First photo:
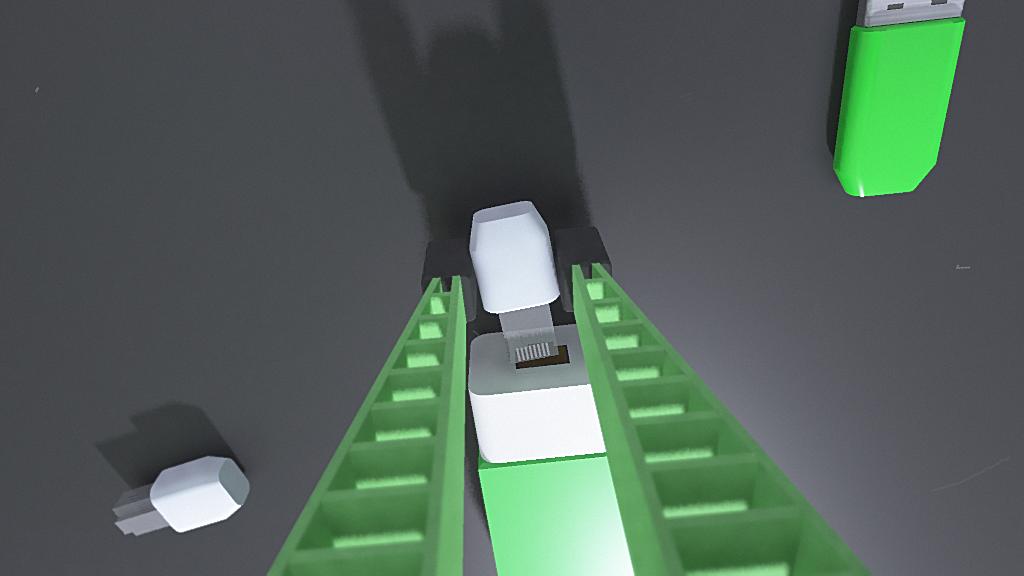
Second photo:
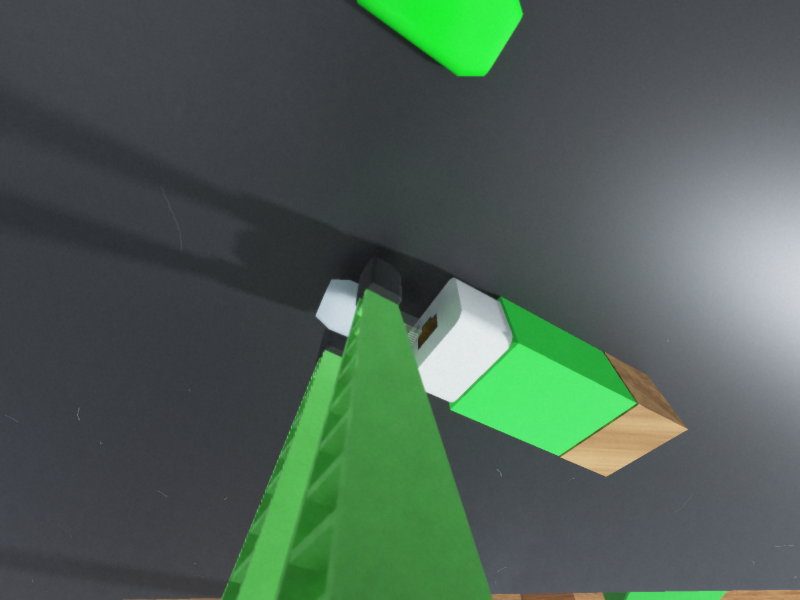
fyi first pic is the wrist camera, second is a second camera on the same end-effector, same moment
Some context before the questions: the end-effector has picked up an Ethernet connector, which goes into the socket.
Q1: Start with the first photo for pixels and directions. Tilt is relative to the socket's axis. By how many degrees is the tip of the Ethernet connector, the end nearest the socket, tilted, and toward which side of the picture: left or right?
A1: 5° to the right

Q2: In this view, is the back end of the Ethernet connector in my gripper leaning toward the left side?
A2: Yes

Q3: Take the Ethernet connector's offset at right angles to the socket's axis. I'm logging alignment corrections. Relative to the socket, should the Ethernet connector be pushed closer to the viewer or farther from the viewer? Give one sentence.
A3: It should be pushed farther from the viewer.

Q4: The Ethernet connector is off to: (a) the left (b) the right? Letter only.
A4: a

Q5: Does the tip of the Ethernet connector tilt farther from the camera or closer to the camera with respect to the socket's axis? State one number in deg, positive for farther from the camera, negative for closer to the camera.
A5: -3

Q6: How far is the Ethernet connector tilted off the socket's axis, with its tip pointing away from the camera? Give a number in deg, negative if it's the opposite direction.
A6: -3

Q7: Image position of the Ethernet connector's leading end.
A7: [533, 352]

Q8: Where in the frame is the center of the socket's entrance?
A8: [541, 356]

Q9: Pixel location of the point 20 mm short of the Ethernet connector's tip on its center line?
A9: [517, 277]

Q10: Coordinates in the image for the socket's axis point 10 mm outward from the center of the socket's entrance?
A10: [537, 322]

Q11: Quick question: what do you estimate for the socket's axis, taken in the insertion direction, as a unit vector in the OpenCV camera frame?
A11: [0.12, 0.88, 0.47]

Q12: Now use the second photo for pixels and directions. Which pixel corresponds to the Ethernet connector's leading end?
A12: [415, 337]

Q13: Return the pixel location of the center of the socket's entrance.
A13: [427, 331]

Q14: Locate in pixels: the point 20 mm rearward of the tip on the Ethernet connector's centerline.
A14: [365, 315]

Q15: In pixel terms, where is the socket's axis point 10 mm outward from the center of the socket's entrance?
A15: [404, 320]

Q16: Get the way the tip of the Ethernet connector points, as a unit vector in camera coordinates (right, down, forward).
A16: [0.90, 0.40, 0.15]

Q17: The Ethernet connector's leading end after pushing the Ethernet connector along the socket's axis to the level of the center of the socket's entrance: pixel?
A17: [425, 341]

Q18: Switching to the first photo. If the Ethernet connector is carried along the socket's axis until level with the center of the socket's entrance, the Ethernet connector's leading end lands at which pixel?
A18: [535, 366]

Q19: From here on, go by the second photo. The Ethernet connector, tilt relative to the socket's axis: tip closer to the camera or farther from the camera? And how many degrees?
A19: 5° closer

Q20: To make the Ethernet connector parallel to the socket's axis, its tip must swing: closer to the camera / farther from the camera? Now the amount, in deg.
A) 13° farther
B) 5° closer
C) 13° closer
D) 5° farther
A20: D
